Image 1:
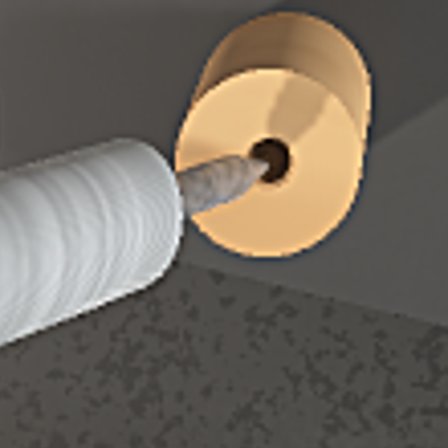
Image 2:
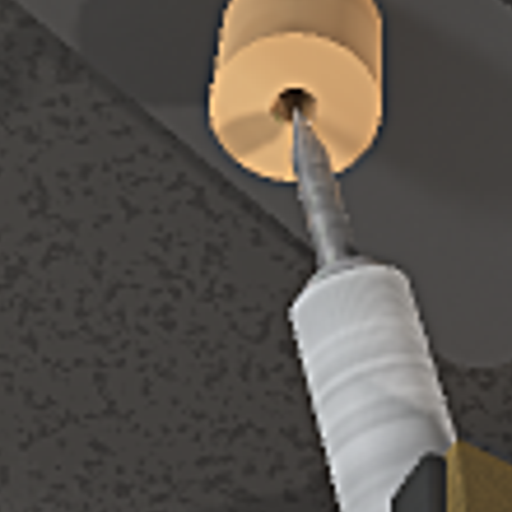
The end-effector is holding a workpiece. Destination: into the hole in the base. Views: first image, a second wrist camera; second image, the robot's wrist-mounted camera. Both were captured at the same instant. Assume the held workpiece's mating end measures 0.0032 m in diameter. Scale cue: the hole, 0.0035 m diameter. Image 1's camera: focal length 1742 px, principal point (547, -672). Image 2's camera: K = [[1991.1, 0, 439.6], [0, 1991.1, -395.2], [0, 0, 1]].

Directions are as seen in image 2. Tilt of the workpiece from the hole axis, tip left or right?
left
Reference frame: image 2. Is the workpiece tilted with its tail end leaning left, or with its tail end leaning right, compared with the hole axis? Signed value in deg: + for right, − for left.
18
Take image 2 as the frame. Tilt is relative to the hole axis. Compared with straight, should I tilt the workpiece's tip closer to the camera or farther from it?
Farther from the camera.
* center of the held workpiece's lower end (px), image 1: (266, 165)
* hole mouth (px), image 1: (268, 162)
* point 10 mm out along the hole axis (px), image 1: (252, 225)
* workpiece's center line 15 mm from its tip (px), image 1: (149, 205)
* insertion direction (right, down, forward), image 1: [-0.04, 0.02, 1.00]
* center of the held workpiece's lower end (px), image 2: (296, 110)
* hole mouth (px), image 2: (295, 108)
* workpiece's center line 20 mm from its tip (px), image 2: (357, 325)
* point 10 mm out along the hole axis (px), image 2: (288, 178)
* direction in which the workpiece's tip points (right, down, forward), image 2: [-0.29, -0.67, 0.69]
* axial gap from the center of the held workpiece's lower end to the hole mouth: 0 mm
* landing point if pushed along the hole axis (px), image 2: (296, 108)
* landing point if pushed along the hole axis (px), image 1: (267, 163)
